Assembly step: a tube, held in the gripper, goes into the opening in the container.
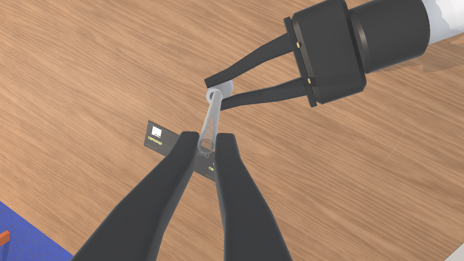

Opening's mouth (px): (214, 96)
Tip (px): (217, 95)
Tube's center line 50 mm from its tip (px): (214, 107)
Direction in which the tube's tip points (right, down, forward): [-0.01, -0.29, 0.96]
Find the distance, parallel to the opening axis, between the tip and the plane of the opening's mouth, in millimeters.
Unclear from nearly end-on: about 0 to 11 mm. A look from the side would settle it.
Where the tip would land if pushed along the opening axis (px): (218, 94)
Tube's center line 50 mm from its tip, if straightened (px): (209, 105)
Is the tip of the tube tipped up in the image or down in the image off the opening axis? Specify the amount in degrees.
Up, 1°
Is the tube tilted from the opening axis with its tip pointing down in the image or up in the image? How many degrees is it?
Up, 1°
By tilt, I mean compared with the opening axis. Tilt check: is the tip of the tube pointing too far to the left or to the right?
left
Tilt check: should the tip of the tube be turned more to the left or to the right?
right
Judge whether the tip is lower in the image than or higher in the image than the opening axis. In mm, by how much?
Higher, 2 mm
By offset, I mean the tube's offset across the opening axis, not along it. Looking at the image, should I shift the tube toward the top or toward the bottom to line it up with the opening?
Shift it toward the bottom of the image.
